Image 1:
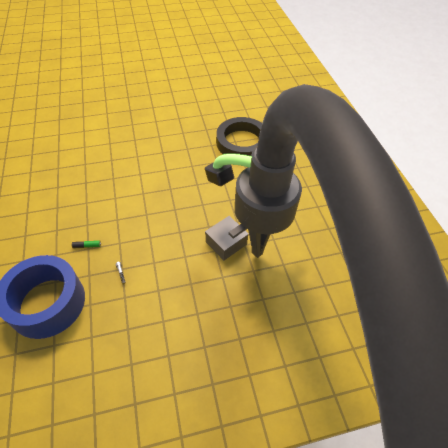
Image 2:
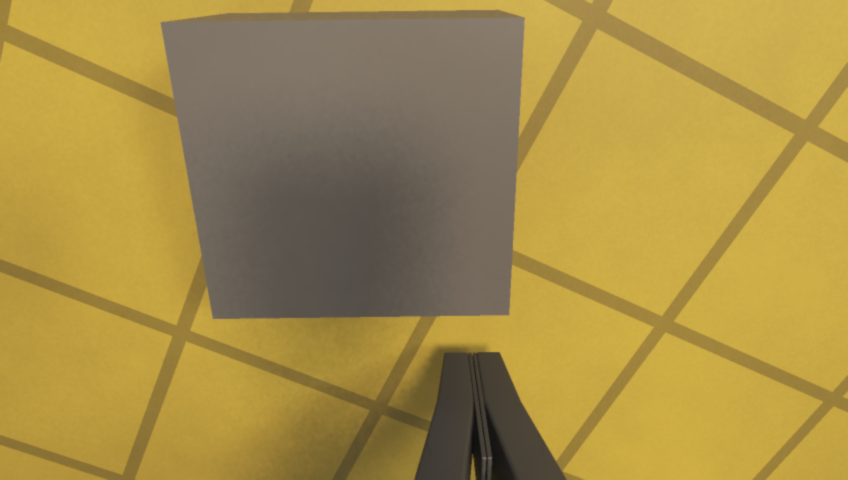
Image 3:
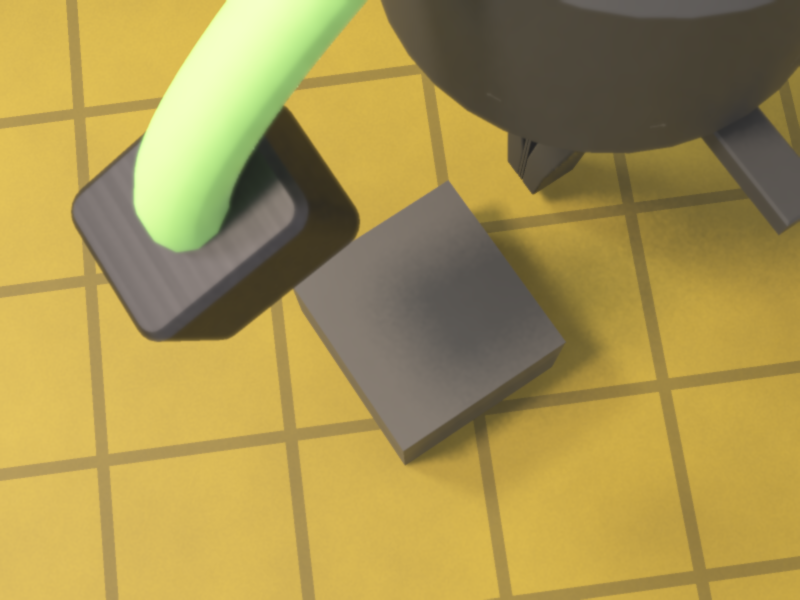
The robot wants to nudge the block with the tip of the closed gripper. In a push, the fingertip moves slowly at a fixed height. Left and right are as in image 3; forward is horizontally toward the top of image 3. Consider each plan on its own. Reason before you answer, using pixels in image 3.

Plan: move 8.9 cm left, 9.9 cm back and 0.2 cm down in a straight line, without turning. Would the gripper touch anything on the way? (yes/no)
Path of the gripper's tip: [540, 164] to [199, 537]
Height above the table: 1.0 cm to 0.8 cm
After 2.2 cm, a finger hits the block at [462, 203].
Answer: yes

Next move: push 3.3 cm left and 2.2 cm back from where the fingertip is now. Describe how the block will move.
Center of mass: [426, 325]
Path: [540, 164] to [417, 243]
Looking along the push, its line passes 2.1 cm right of the center of mass.
Pushing on the right turns it counterclockwise.
Answer: It slides, and turns counterclockwise by about 20° (seen from above).

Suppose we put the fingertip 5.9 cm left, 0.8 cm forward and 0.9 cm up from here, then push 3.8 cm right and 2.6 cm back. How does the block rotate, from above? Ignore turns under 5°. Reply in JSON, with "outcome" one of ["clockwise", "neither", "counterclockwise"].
Center of mass: [426, 325]
Path: [321, 124] to [466, 217]
Looking along the push, its line passes 2.9 cm left of the center of mass.
Pushing on the left turns it clockwise.
Answer: {"outcome": "clockwise"}

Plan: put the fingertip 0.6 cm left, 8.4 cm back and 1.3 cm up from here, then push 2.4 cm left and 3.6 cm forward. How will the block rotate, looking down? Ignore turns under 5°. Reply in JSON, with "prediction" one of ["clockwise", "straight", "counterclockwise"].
Center of mass: [426, 325]
Path: [529, 469] to [429, 325]
The line of the push goes through the center of mass.
That leaves almost no lever to turn it.
Answer: {"prediction": "straight"}

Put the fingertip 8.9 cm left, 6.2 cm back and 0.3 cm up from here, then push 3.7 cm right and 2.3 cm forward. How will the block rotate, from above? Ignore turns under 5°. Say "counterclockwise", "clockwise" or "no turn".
Center of mass: [426, 325]
Path: [199, 389] to [344, 303]
Looking along the push, its line passes 1.7 cm left of the center of mass.
Pushing on the left turns it clockwise.
Answer: clockwise
